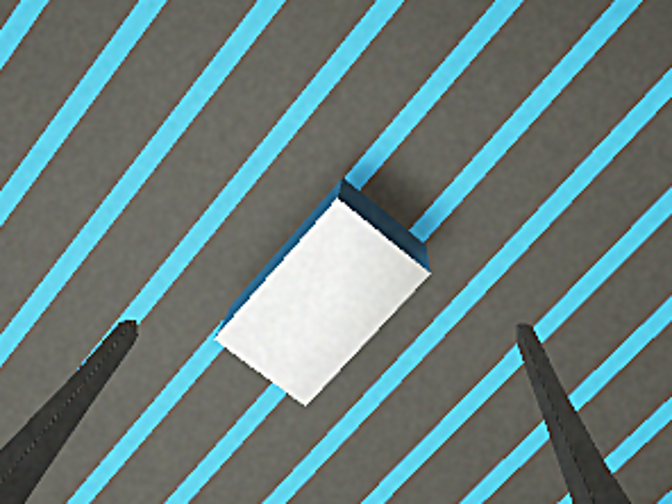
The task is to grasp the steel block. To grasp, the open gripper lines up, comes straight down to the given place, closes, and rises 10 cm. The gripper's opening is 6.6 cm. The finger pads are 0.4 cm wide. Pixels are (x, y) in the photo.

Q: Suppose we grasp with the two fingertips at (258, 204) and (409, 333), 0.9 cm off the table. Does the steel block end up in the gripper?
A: Yes.
